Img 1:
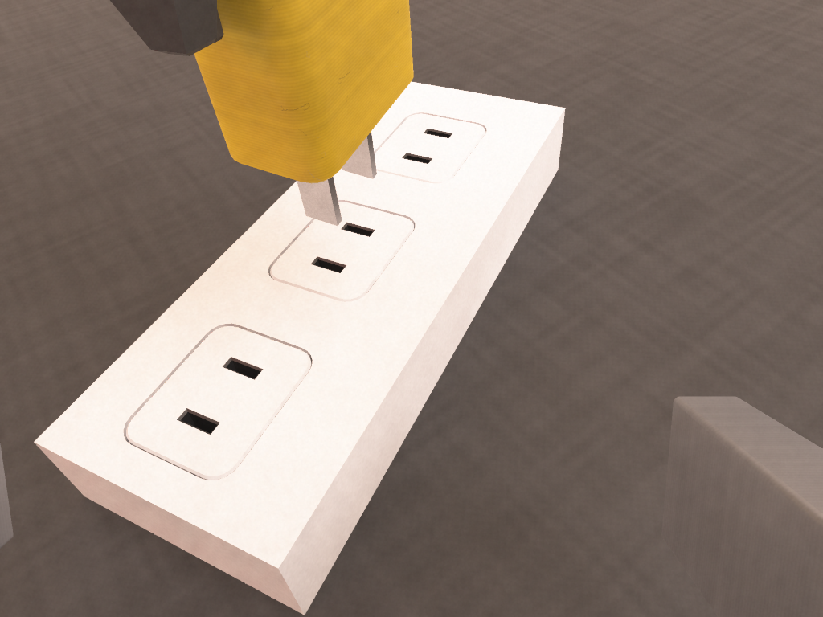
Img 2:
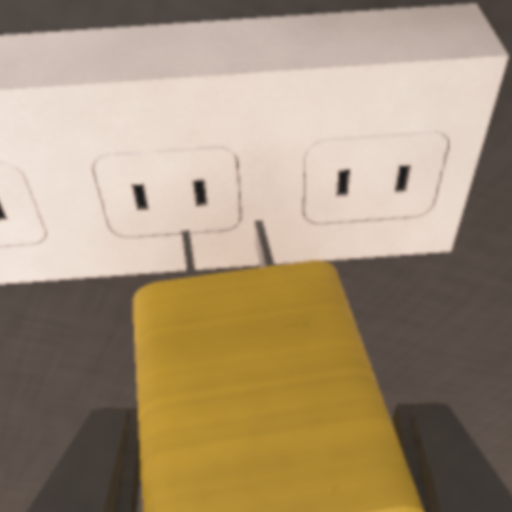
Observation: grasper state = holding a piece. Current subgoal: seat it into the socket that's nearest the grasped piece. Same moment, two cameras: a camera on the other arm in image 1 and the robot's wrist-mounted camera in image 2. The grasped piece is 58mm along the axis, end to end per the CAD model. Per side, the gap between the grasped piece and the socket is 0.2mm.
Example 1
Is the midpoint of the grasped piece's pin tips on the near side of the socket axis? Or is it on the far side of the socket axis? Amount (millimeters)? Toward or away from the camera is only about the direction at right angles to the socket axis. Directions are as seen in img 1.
Near side, 15.0 mm
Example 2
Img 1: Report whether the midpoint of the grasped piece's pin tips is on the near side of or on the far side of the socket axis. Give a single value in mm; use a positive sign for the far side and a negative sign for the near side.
-15.0
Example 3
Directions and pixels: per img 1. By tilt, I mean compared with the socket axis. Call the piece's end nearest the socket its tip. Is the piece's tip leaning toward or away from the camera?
It's leaning away from the camera.
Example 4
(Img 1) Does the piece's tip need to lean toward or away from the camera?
It needs to lean toward the camera.
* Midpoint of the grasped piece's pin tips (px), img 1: (342, 195)
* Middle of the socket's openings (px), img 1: (343, 246)
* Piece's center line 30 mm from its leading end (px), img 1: (311, 34)
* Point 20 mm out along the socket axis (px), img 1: (328, 169)
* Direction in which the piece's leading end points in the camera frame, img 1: [0.06, 0.60, 0.80]
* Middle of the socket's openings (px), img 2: (170, 195)
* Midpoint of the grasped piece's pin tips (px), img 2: (223, 237)
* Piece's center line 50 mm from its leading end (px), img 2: (276, 505)
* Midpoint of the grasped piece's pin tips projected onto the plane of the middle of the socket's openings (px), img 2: (218, 152)
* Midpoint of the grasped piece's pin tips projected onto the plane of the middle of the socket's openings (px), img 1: (359, 291)
